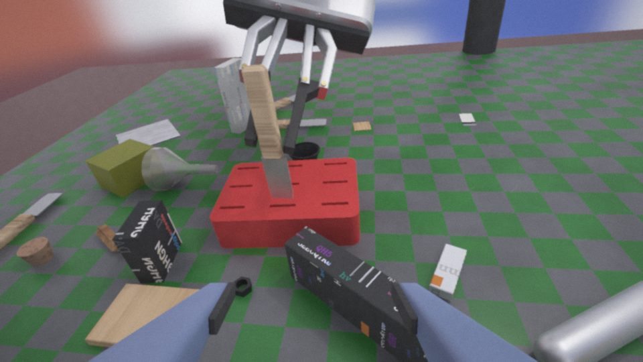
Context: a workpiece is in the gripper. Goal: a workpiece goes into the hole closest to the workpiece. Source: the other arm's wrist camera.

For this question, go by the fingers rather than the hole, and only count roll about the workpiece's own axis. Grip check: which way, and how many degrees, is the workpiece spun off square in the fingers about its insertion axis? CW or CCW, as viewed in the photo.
CW 10.6°
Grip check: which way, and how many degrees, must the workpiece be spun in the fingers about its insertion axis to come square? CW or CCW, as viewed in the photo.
CCW 10.6°
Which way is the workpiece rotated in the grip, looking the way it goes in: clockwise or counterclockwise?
clockwise
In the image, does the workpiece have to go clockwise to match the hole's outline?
No.
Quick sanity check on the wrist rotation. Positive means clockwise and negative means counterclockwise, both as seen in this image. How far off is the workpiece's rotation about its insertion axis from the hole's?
10.2°
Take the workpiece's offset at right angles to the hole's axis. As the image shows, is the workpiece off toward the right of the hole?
Yes
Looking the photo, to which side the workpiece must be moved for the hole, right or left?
Left
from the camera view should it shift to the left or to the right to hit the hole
to the left
